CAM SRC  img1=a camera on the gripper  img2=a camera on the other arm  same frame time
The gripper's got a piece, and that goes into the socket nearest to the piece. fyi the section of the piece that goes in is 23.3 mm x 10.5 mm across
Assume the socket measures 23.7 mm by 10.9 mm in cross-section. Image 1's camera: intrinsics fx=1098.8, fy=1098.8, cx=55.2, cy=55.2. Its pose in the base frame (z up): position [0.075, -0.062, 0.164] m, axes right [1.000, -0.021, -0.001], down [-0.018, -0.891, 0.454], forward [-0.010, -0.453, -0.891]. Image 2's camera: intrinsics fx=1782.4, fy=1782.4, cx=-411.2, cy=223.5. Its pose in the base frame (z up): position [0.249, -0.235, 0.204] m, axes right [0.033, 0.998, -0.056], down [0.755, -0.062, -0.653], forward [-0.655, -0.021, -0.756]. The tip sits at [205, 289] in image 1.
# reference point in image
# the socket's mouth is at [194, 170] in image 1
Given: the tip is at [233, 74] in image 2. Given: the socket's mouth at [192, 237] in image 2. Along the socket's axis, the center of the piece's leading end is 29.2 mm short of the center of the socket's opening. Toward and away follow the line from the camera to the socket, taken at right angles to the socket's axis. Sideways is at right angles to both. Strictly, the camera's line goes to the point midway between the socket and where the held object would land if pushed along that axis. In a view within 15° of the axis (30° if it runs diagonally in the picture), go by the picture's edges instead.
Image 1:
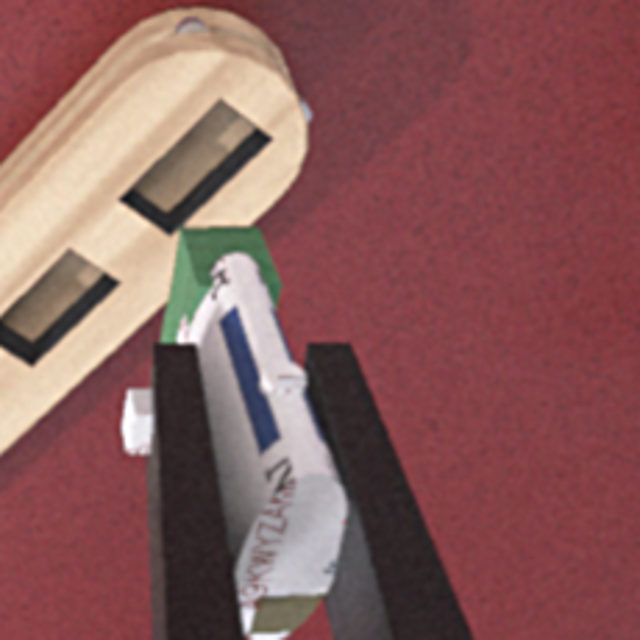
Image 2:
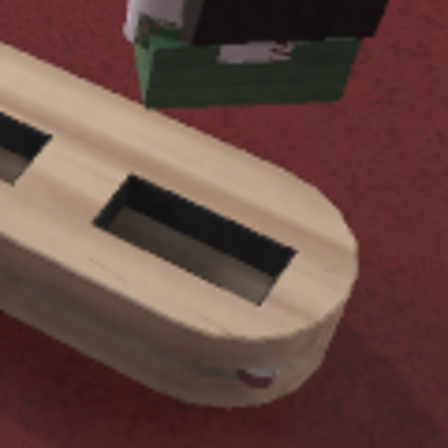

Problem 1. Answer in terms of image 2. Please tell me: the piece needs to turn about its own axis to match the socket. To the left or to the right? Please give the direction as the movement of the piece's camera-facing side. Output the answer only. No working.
Left
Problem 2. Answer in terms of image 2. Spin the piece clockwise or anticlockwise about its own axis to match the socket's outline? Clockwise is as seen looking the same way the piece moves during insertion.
Clockwise
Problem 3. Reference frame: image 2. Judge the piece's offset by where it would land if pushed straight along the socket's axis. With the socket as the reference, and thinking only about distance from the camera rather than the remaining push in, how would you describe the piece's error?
Further from the camera than the target
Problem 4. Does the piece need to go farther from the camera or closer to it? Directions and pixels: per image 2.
Closer to the camera, by 1.5 mm.
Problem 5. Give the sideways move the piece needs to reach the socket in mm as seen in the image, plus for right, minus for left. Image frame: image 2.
+1.1 mm
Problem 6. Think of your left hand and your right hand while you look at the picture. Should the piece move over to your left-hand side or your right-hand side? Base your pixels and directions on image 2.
It should move over to the right-hand side.
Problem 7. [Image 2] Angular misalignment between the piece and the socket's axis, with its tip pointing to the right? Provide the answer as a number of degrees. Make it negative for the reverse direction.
+1
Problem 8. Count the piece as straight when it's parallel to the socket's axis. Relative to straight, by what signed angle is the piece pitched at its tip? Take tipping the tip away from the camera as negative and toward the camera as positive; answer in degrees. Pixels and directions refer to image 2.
-7°
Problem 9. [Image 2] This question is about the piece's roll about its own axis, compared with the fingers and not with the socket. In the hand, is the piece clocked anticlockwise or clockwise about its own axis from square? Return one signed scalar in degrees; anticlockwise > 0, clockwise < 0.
-4
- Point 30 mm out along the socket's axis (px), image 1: [219, 291]
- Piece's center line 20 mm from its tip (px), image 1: [240, 404]
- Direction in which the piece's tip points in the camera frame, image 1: [-0.10, -0.51, 0.85]
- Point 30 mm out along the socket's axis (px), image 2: [241, 79]
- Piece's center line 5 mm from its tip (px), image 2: [240, 48]
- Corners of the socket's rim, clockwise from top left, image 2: [132, 175], [293, 251], [257, 303], [94, 223]
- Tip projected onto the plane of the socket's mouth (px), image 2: [187, 227]
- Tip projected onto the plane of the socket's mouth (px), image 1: [183, 171]
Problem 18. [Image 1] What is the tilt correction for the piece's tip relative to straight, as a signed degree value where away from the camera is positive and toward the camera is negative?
+5°
